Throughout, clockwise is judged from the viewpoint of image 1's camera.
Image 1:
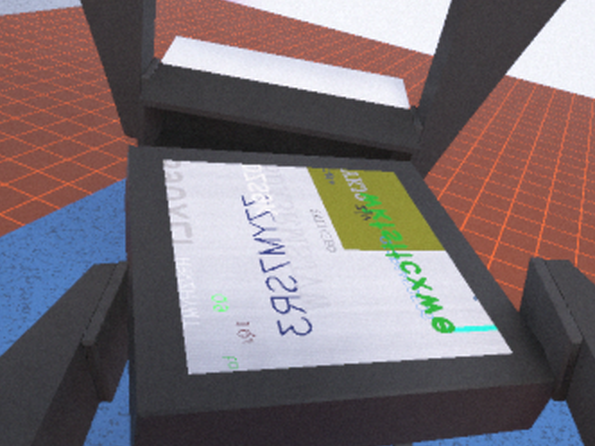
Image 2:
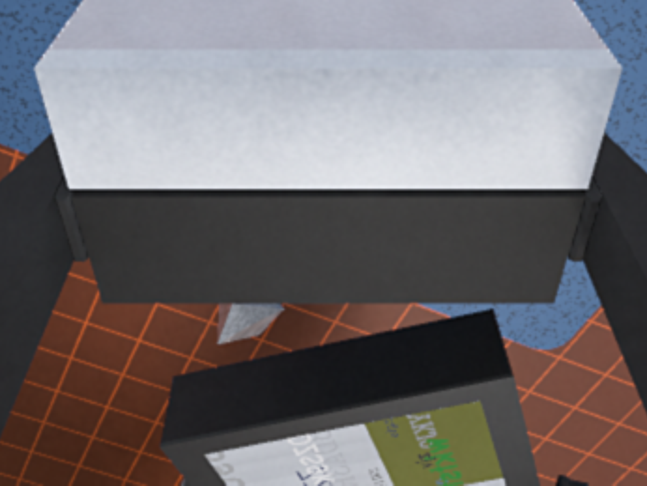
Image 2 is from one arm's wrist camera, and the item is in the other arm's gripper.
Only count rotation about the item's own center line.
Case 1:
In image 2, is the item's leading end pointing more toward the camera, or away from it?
Toward

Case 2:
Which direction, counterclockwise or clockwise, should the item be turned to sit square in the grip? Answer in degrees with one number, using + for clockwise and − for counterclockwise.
-15

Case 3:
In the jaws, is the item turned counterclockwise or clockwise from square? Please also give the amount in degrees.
Clockwise, 15 degrees
